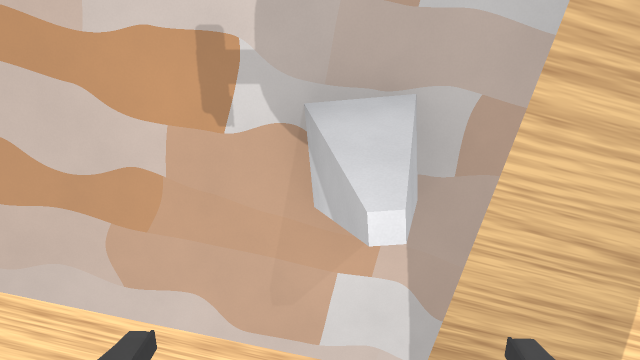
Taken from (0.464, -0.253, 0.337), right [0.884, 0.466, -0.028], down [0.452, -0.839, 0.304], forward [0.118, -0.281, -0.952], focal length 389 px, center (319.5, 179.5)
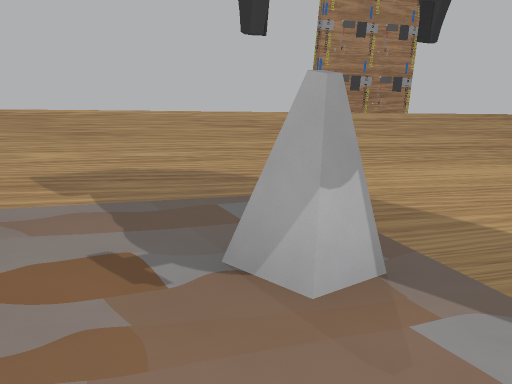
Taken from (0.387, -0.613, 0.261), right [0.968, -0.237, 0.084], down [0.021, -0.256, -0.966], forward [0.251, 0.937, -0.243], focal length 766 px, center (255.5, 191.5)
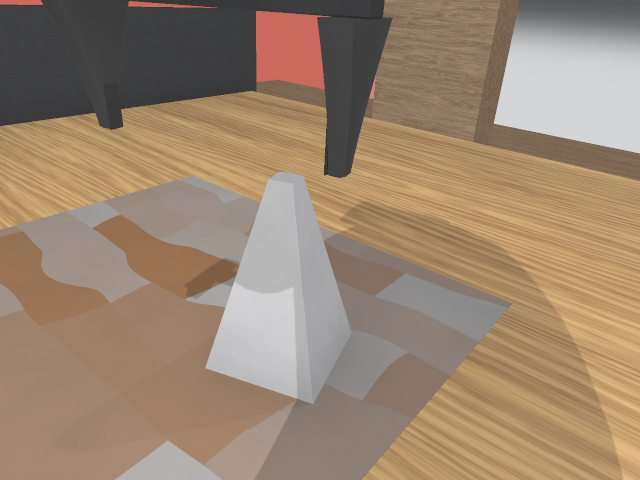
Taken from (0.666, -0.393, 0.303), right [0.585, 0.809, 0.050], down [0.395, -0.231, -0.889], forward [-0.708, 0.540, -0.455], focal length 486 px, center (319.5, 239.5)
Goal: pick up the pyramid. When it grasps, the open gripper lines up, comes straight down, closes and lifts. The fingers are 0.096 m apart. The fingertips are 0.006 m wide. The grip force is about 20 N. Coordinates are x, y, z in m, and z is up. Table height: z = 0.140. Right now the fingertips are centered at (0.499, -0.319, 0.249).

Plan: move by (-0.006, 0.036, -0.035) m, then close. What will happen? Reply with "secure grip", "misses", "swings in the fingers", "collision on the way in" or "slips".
secure grip

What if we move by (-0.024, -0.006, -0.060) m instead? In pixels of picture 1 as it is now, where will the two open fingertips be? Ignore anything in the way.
(158, 227) and (386, 230)

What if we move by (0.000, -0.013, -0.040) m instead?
(188, 291) and (440, 295)

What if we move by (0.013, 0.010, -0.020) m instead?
(230, 288) and (531, 293)

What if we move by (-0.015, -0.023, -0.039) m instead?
(141, 296) and (391, 301)

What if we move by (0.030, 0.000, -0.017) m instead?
(263, 340) and (560, 346)
